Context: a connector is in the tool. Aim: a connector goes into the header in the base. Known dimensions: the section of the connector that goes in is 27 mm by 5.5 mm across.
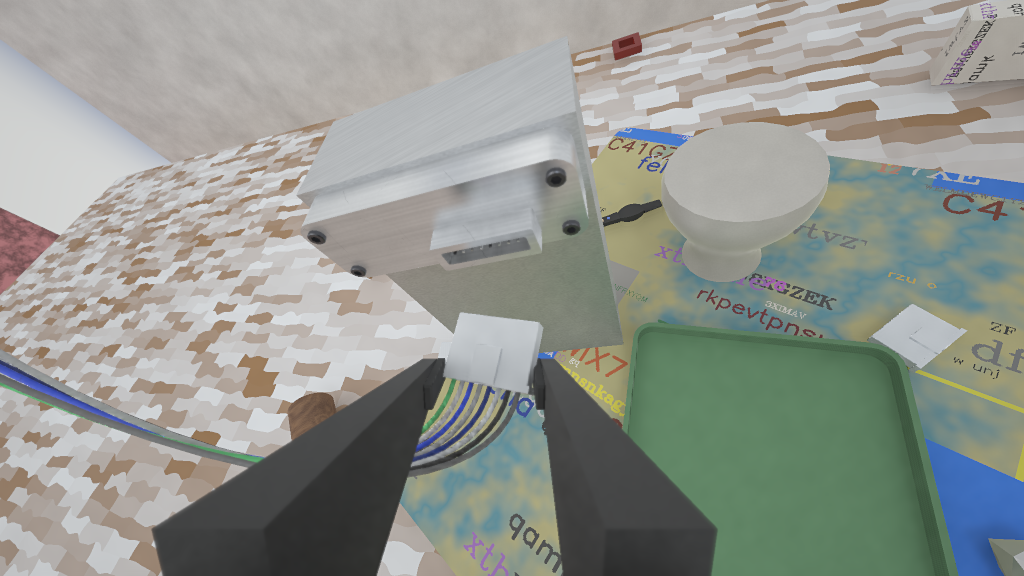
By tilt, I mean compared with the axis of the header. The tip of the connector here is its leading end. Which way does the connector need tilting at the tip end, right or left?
Left

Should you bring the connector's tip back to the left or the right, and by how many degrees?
The left, 9.6°

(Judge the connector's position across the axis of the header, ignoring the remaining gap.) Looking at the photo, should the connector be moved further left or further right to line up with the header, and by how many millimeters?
Further left, 6 mm

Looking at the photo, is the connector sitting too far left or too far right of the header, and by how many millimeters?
Too far right, 6 mm

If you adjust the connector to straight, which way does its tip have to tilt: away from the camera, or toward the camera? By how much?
Away from the camera, 13.6 degrees

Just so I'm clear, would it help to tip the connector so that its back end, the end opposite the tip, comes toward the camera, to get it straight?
Yes

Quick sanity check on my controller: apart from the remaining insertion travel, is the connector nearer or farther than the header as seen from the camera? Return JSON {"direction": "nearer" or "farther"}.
{"direction": "farther"}
